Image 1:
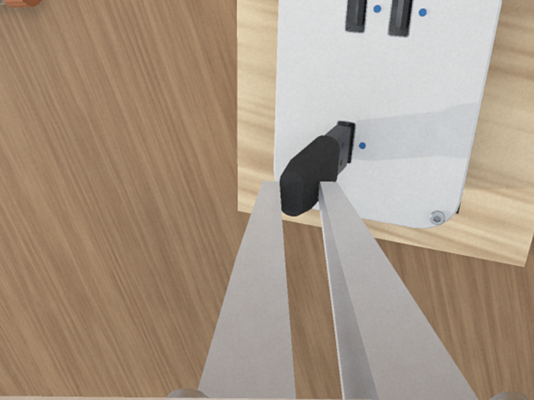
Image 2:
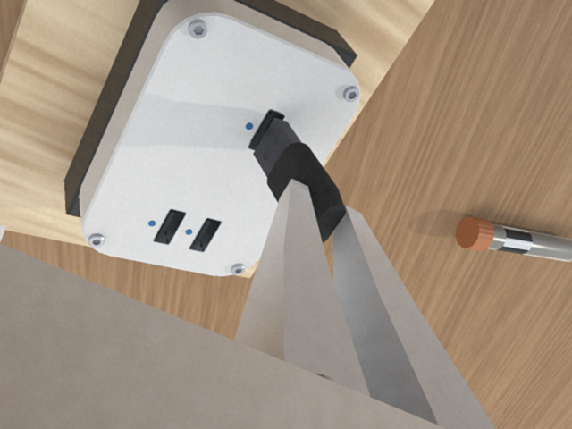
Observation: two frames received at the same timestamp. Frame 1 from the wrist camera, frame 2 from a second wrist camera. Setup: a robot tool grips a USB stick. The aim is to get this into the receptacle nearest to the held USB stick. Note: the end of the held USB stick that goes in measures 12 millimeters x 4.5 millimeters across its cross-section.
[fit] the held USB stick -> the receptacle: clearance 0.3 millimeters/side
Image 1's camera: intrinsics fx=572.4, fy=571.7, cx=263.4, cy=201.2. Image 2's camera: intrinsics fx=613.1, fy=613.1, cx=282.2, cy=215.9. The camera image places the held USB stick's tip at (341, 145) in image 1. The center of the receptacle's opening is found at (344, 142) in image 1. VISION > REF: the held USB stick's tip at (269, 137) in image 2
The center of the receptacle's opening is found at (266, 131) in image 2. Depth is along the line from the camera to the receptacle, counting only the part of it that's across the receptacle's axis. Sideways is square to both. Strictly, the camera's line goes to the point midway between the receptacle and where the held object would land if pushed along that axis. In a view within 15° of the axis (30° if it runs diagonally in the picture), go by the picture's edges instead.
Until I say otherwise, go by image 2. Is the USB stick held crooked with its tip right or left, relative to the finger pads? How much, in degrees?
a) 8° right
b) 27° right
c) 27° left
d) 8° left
c
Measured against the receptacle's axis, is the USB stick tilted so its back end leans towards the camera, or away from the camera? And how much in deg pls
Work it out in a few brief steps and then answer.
If it were straight, the USB stick would be seen about 37° from end-on
It's seen about 42° from end-on
Its back end leans 42 - 37 = 5° away from the camera, so its tip points towards the camera
Answer: away, 5°
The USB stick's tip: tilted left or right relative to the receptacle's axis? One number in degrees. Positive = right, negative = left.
-4
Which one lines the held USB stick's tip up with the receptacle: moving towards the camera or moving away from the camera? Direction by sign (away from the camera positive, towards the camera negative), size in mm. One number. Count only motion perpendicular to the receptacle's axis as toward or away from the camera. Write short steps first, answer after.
Image 2: tip at (269, 137), receptacle at (266, 131)
Image 1: tip at (341, 145), receptacle at (344, 142)
Let g be the gap along the axis, d the offset away from image 2's camera, and s the offset to the right in image 2
s ≈ 0.1 mm
In image 2 it looks 1.7 mm out along the axis: 0.59 g + 0.81 d = 1.7
In image 1 it looks -0.3 mm across the axis (right is positive): -0.98 d - 0.22 s = -0.3
Solving: g = 2.5 mm, d = 0.3 mm
Answer: -0.3
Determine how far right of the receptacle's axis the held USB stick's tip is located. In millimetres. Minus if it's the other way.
0.1
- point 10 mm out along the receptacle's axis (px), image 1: (336, 155)
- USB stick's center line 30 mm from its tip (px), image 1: (299, 186)
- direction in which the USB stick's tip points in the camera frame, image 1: [0.45, -0.41, 0.79]
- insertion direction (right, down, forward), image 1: [0.34, -0.44, 0.83]
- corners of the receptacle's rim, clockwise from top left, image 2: (269, 109), (285, 115), (263, 153), (247, 147)
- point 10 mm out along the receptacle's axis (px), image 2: (276, 152)
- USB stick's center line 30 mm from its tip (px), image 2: (317, 211)
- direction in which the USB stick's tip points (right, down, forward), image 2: [-0.38, -0.66, 0.65]
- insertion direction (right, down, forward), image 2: [-0.29, -0.63, 0.72]
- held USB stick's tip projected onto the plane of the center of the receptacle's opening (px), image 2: (267, 132)
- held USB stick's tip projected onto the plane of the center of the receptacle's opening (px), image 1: (343, 142)
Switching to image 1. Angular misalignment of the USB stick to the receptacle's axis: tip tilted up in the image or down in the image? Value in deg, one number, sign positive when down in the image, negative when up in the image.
0
